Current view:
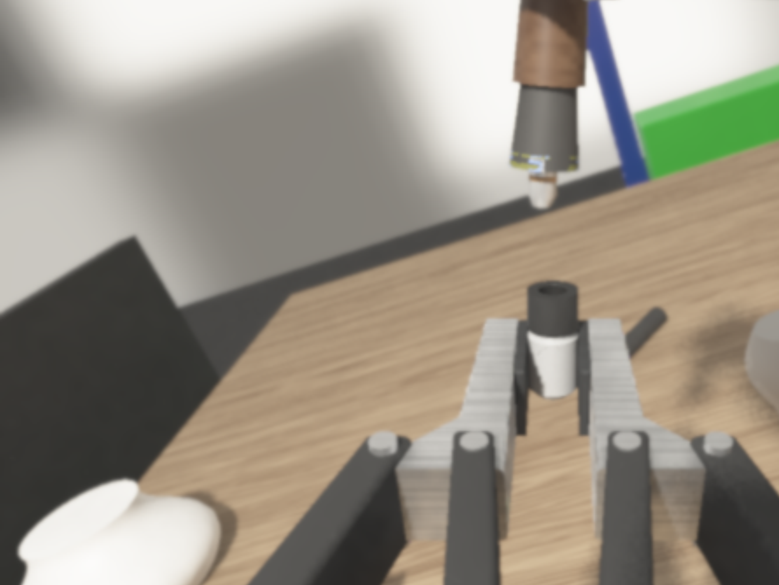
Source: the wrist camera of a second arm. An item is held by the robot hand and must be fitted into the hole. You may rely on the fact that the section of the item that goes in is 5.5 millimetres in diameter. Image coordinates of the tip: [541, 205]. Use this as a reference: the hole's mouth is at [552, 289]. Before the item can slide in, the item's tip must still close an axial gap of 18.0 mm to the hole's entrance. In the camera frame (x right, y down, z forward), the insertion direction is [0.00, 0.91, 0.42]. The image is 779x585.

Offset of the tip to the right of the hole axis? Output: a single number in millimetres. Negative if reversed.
-2.1

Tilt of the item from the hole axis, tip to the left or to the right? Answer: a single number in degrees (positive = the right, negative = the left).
-4

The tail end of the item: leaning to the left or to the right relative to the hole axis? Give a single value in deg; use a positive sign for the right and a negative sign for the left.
+4

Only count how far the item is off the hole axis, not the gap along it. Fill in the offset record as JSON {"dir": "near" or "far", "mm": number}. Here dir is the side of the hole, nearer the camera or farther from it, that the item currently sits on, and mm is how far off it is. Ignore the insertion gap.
{"dir": "near", "mm": 1.6}

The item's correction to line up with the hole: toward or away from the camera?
Away
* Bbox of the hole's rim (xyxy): [538, 284, 566, 294]
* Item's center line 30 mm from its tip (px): [551, 40]
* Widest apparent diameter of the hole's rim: 28 px
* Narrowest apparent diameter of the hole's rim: 10 px
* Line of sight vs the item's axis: 79 deg
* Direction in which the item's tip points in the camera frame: [-0.07, 0.93, 0.36]
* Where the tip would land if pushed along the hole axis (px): [542, 292]
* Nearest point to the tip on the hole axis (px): [552, 203]
